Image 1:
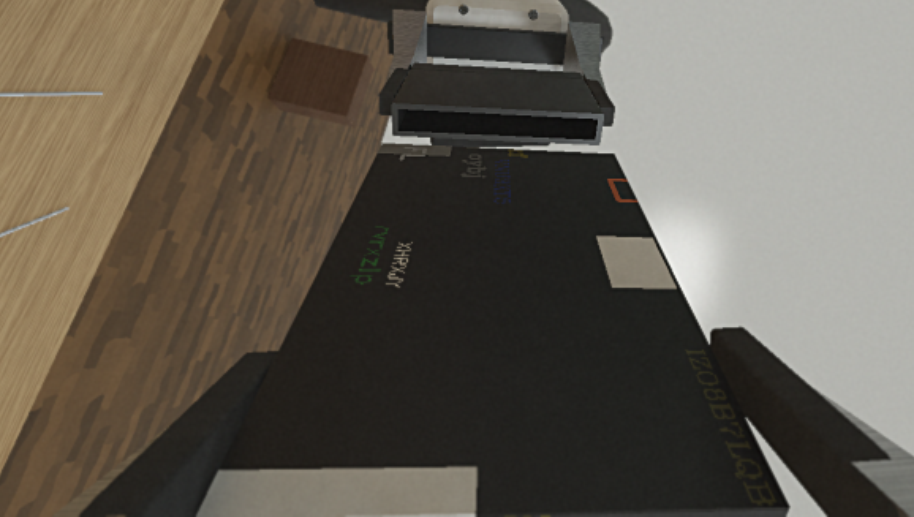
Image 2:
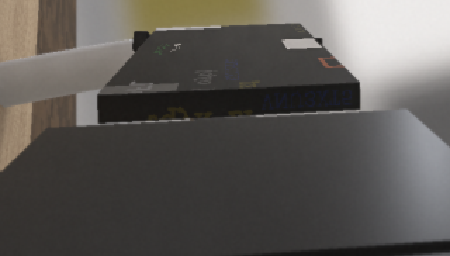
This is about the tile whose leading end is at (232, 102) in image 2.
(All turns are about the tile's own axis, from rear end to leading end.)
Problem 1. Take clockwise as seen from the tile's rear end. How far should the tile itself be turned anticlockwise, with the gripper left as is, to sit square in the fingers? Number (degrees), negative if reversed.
4
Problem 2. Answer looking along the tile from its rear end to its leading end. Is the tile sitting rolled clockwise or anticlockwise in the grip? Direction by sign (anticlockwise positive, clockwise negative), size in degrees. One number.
-4
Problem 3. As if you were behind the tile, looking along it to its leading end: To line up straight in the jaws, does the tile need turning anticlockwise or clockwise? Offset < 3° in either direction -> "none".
anticlockwise
